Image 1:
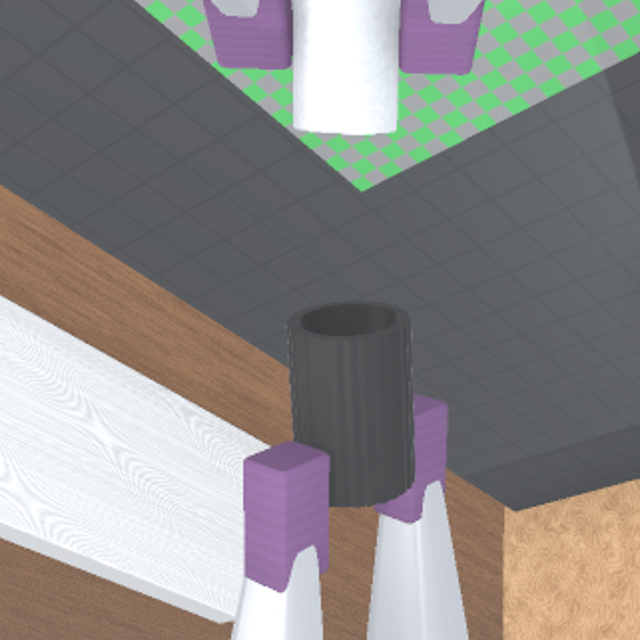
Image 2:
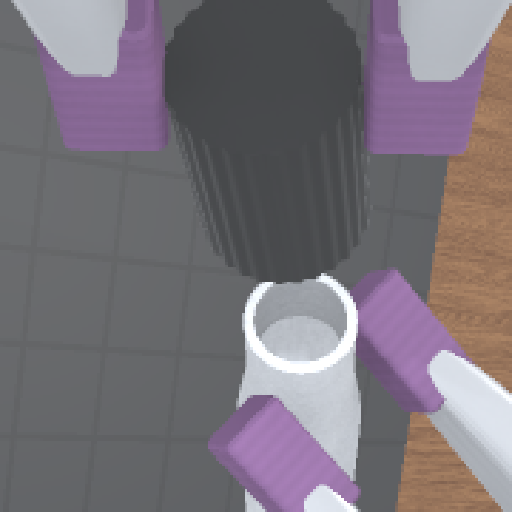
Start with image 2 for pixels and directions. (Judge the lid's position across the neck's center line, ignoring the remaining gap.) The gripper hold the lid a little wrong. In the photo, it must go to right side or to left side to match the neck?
Right side
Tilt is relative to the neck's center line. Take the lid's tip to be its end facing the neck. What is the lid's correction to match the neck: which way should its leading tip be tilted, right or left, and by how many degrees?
Left, 5 degrees
